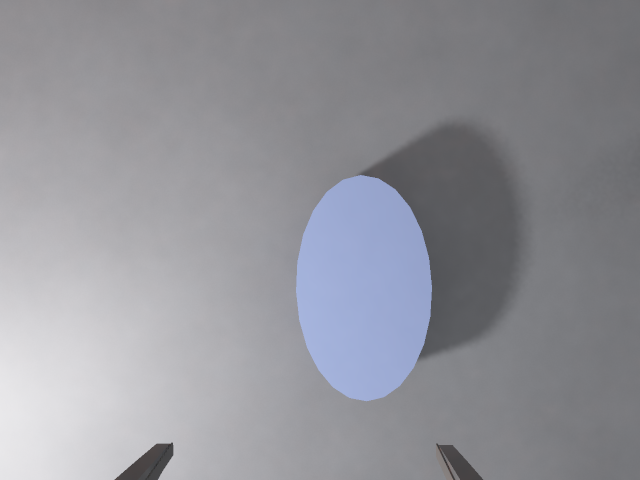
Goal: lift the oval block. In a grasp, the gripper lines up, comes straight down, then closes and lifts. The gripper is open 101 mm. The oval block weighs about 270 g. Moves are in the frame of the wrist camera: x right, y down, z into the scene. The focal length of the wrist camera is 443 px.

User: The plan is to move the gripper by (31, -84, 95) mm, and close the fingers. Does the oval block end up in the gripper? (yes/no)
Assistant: yes
